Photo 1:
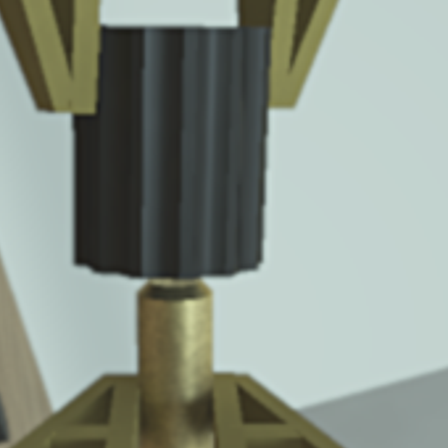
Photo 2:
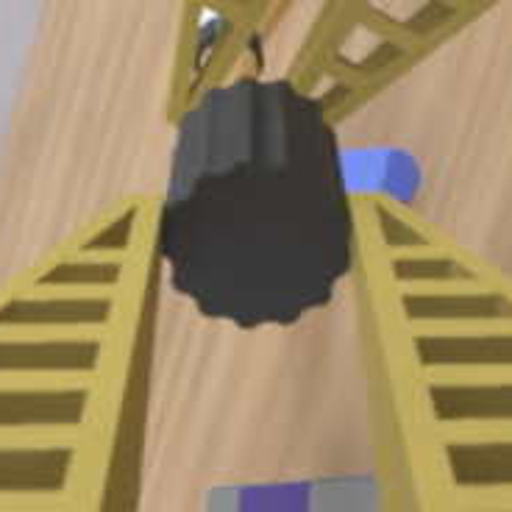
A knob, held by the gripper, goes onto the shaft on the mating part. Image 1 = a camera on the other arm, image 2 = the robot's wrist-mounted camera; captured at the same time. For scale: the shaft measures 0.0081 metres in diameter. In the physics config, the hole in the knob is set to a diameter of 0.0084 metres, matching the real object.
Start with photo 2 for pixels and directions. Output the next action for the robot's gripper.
Move the knob 0.0027 m left and 0.0028 m away from the camera. Then slide it straight on.
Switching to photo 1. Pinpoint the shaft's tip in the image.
(174, 279)
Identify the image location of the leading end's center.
(167, 261)
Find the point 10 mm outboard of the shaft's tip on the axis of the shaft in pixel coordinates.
(174, 181)
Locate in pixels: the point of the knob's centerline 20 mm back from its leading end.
(170, 51)
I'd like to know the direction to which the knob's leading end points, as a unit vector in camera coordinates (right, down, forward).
[-0.02, 0.97, 0.26]
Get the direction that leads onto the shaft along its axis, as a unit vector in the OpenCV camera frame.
[0.01, 0.96, 0.28]
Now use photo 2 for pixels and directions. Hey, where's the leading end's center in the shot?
(255, 152)
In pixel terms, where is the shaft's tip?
(233, 165)
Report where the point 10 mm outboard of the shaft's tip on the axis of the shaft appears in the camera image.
(234, 204)
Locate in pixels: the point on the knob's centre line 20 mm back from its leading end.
(256, 237)
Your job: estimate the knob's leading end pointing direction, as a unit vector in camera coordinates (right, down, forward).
[-0.01, -0.42, 0.91]
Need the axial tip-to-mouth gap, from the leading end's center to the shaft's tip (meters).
0.0027 m
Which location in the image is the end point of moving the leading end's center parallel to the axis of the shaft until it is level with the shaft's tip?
(254, 142)
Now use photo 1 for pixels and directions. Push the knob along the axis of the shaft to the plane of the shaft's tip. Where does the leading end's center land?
(167, 288)
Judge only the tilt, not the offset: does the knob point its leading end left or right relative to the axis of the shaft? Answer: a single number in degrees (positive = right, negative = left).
-1
